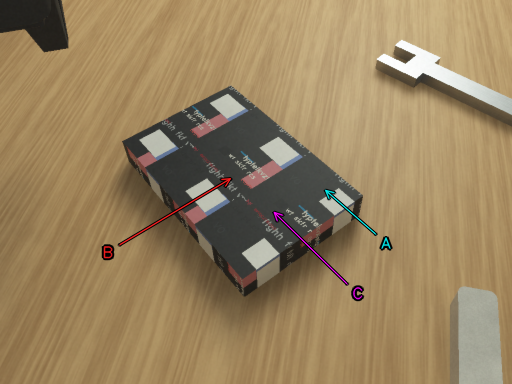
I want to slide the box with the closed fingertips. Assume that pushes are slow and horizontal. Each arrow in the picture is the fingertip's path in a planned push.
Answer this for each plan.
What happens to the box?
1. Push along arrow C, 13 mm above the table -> It slides along with almost no turn.
